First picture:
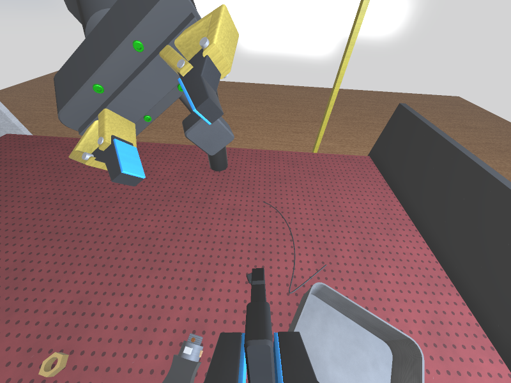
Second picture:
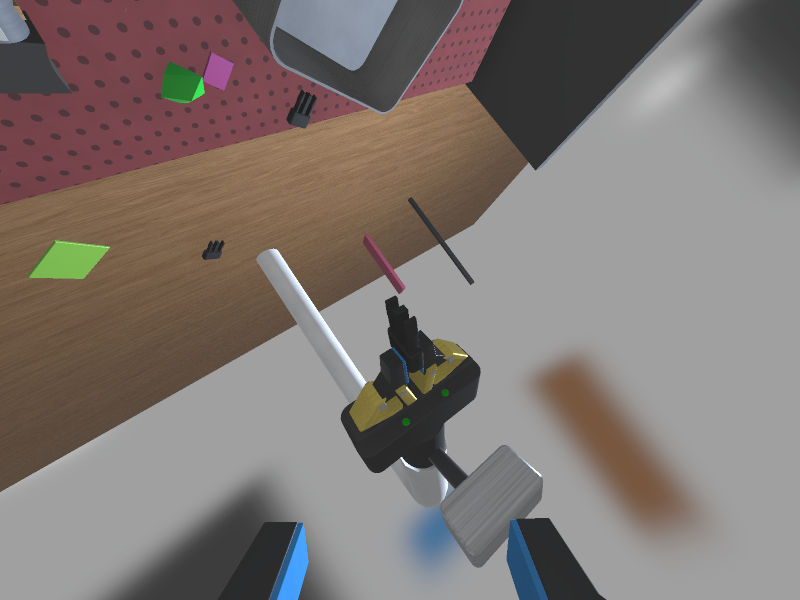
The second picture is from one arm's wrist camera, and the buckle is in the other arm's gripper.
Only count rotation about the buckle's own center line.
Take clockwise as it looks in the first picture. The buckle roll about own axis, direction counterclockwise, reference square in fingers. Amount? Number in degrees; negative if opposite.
3
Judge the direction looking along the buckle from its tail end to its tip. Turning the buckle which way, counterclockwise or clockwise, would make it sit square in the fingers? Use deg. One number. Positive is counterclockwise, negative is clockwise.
-3
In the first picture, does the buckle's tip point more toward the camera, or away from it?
Away
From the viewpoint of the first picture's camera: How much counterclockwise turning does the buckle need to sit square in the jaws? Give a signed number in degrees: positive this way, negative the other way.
-3
